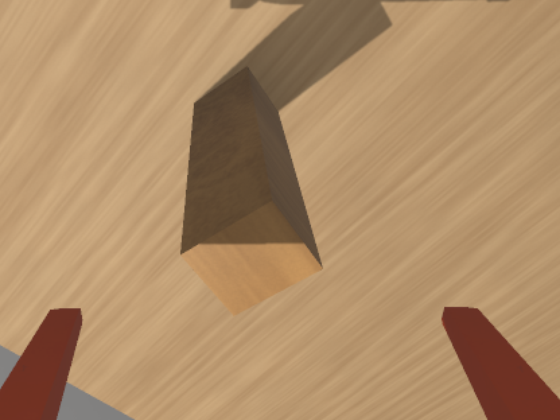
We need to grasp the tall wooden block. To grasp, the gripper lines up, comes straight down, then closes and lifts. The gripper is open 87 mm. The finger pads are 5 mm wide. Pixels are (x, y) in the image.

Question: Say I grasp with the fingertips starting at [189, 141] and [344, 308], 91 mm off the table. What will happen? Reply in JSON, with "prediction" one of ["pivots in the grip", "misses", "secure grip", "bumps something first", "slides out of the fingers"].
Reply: {"prediction": "secure grip"}
